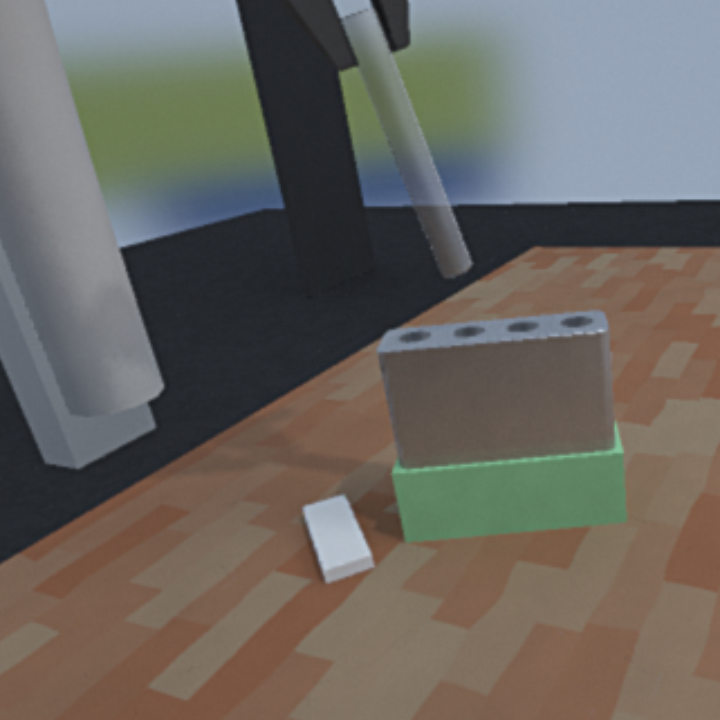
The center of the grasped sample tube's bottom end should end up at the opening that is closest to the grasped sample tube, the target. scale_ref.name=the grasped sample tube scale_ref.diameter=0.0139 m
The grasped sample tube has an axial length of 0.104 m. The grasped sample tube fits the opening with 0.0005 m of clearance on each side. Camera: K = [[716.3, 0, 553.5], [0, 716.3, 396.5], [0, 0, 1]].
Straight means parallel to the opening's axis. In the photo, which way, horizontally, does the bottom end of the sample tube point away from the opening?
Right
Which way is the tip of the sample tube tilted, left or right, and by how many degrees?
Right, 13 degrees
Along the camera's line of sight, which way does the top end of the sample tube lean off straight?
Toward the camera
